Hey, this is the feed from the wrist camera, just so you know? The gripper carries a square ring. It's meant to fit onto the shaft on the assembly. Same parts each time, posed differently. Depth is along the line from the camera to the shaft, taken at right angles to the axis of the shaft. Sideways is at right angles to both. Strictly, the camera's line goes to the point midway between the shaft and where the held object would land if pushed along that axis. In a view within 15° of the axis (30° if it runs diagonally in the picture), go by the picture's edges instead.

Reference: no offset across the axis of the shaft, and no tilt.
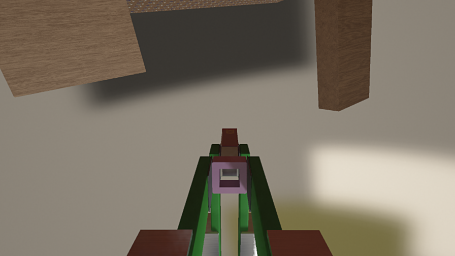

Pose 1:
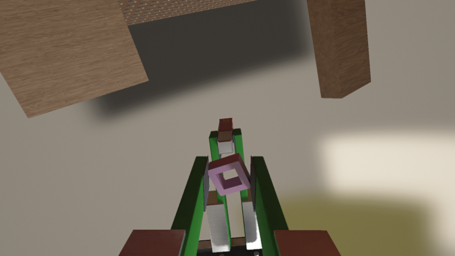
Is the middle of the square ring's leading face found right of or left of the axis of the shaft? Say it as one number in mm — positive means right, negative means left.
3.7
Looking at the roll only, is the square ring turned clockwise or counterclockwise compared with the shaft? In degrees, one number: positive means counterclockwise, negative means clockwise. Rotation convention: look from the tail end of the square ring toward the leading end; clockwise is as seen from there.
17
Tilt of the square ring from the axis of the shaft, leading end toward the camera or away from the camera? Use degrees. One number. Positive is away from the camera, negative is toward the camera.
-10
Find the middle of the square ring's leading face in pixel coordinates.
(230, 170)
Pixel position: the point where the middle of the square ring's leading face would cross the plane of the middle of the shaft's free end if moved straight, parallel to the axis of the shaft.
(230, 147)
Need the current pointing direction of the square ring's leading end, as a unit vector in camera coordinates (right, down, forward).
[0.08, -0.45, 0.89]

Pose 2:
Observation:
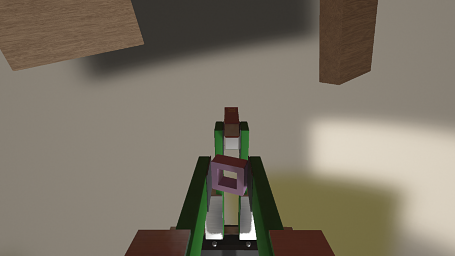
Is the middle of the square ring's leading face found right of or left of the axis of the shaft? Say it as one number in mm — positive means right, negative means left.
-0.2
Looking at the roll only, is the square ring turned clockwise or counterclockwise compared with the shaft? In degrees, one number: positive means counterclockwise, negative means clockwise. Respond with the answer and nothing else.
0
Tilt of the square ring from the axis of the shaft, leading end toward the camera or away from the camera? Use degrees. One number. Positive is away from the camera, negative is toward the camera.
-3
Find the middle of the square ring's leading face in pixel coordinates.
(232, 170)
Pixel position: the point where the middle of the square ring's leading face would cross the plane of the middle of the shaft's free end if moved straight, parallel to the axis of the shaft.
(231, 145)
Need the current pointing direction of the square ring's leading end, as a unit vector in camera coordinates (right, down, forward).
[0.35, -0.42, 0.84]

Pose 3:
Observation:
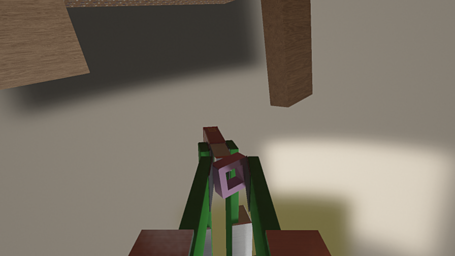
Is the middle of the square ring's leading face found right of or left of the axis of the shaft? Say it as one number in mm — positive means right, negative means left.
0.2
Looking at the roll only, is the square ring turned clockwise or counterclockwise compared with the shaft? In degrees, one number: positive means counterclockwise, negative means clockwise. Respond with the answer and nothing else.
8
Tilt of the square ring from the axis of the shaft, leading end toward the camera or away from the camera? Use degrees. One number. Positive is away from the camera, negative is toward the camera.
-8
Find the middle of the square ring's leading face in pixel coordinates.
(226, 171)
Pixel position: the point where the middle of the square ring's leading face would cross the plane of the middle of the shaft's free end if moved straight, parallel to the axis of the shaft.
(223, 164)
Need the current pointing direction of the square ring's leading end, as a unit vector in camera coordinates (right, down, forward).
[-0.56, -0.24, 0.79]

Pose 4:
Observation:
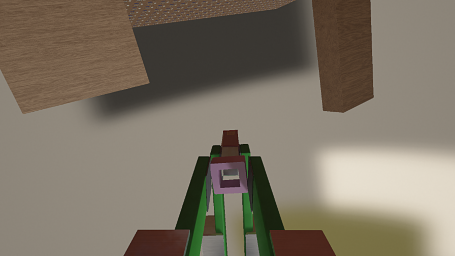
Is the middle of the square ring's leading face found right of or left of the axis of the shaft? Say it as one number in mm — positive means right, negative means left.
0.1
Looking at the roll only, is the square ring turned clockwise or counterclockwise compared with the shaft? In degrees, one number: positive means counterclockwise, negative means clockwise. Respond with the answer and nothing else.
4
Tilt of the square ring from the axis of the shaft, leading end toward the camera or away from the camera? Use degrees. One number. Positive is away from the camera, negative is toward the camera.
-4
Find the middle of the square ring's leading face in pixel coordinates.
(230, 170)
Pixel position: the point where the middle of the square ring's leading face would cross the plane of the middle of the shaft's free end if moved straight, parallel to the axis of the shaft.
(230, 168)
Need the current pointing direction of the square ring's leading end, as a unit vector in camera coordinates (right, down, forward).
[0.11, -0.31, 0.94]

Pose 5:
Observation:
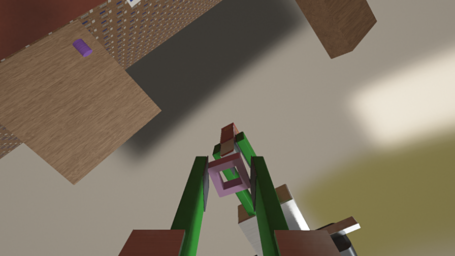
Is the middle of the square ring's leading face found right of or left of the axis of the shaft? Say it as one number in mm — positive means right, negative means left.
-1.0
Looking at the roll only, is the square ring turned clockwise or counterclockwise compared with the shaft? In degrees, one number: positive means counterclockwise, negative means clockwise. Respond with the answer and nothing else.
-8
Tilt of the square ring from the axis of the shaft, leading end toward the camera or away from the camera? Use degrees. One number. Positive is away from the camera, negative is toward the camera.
0
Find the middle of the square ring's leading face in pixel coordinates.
(229, 171)
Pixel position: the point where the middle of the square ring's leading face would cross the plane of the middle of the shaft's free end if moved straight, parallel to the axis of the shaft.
(229, 157)
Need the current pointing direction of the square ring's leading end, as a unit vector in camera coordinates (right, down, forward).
[0.01, -0.28, 0.96]

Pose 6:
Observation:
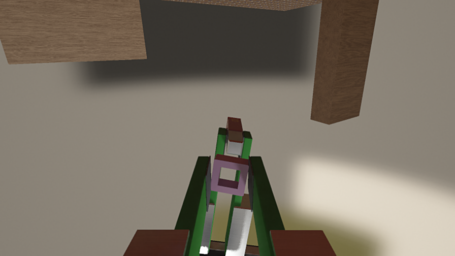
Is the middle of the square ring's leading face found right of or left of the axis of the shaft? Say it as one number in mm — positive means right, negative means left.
-3.6
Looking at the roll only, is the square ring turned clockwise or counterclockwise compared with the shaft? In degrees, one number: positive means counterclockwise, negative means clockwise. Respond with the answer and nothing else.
0
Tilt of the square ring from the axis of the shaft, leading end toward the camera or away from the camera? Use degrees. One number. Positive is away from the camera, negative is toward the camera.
1
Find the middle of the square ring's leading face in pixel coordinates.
(230, 171)
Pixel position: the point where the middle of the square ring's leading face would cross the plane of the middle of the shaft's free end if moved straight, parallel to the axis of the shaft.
(230, 152)
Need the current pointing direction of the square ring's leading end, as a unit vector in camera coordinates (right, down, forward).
[0.11, -0.26, 0.96]

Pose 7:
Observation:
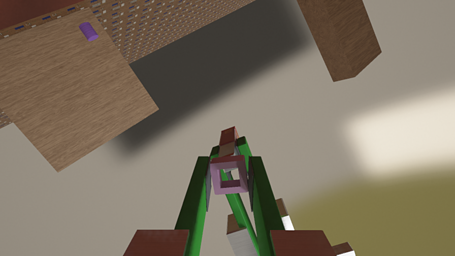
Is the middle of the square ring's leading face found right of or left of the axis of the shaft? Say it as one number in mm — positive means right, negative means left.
0.8
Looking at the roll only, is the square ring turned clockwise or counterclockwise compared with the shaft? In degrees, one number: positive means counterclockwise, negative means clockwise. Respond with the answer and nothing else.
-12
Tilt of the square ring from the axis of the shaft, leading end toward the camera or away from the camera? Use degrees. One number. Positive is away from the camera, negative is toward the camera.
-1
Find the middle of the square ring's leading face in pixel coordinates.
(230, 171)
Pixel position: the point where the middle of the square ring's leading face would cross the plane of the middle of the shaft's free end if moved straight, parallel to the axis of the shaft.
(230, 165)
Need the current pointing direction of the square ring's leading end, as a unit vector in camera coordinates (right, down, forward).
[0.10, -0.27, 0.96]
